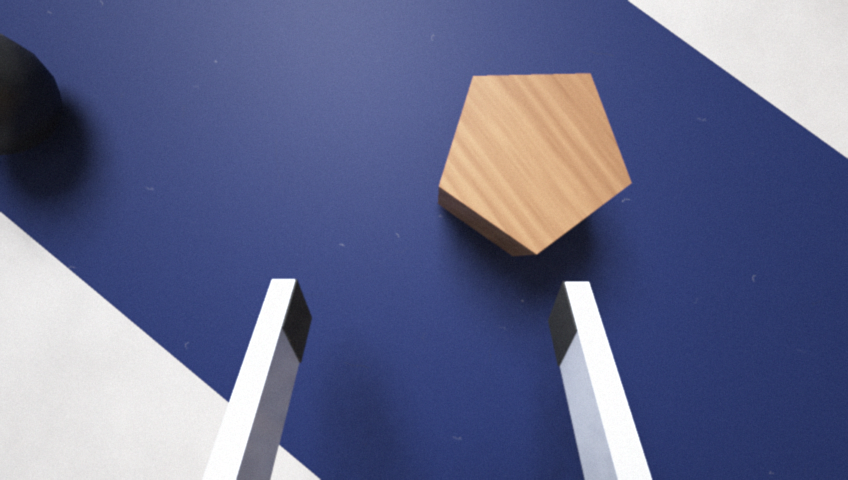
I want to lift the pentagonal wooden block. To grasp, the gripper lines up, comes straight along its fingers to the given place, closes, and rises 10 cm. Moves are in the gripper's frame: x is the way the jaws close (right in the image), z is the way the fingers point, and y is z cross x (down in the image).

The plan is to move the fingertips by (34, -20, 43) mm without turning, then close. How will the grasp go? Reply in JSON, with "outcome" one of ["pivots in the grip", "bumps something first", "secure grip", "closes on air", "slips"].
{"outcome": "secure grip"}

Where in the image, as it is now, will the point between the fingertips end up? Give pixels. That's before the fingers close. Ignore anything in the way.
(531, 161)

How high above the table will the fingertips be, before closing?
27 mm

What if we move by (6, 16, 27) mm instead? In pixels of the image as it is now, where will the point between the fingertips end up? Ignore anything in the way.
(447, 265)

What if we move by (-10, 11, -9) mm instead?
(397, 346)
